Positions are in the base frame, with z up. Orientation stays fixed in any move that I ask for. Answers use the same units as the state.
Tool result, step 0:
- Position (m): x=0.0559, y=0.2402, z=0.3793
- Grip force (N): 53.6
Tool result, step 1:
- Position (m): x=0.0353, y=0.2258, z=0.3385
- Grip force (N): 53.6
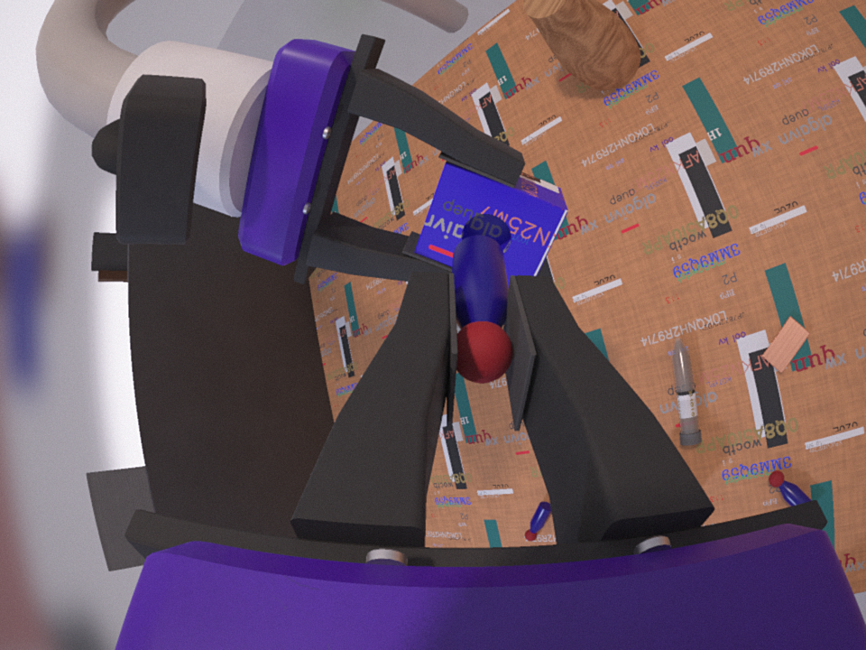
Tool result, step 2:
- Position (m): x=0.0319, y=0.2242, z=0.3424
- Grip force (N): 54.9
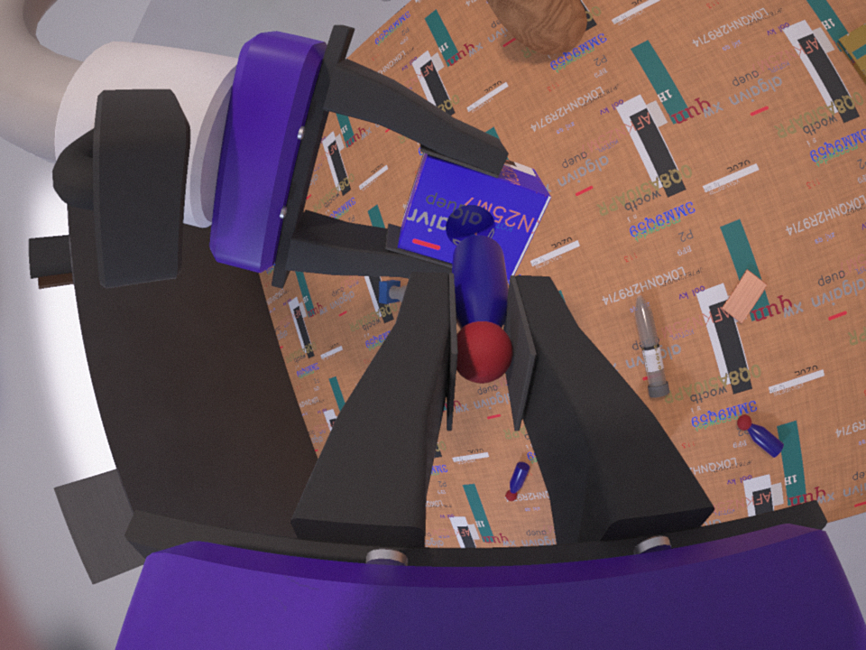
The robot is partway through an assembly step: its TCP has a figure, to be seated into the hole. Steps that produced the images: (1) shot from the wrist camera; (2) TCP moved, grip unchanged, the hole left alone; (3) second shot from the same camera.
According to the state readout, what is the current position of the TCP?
x=0.0319, y=0.2242, z=0.3424
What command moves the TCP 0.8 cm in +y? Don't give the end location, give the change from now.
x=0.0000, y=0.0080, z=0.0000
